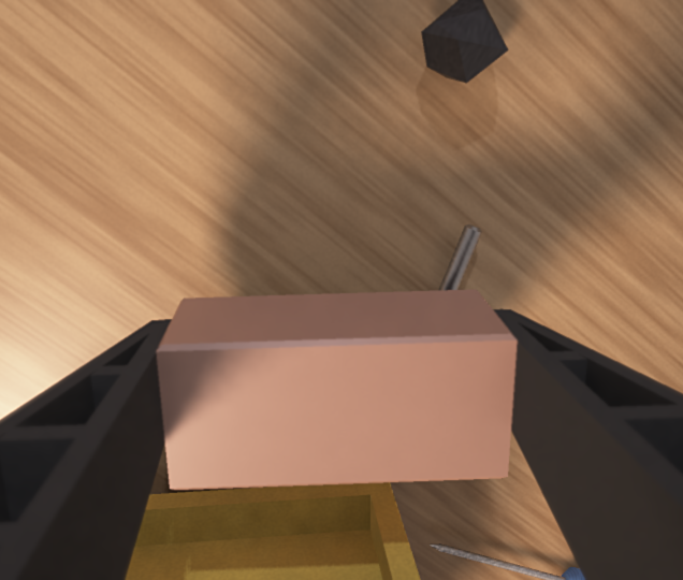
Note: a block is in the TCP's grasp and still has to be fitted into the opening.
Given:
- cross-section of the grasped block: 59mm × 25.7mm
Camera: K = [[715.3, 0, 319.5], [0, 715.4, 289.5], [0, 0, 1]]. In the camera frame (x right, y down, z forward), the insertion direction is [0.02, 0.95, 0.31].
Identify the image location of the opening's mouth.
(226, 547)
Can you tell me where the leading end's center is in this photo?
(336, 448)
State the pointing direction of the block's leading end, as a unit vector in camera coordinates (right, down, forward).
[0.02, 0.95, 0.31]
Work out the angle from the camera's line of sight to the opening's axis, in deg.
52.9
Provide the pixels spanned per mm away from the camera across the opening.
3.2
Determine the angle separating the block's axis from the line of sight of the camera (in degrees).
59.6
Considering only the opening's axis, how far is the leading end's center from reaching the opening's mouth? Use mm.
22.3 mm
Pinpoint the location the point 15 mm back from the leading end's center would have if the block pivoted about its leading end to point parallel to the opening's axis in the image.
(334, 377)
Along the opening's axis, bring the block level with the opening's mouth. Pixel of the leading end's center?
(337, 546)
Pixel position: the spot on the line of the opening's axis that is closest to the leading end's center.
(219, 449)
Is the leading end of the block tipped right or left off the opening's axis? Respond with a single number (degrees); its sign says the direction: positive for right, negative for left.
0.0
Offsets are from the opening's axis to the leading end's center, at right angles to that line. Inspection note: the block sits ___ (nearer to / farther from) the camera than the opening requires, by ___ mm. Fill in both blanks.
Nearer to, 2.2 mm
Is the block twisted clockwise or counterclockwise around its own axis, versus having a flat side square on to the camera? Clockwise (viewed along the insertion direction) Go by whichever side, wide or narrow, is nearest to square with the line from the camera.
Counterclockwise
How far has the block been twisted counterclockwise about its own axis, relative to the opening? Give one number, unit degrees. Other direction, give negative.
-3.1
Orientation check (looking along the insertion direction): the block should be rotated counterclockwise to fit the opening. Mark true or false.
True
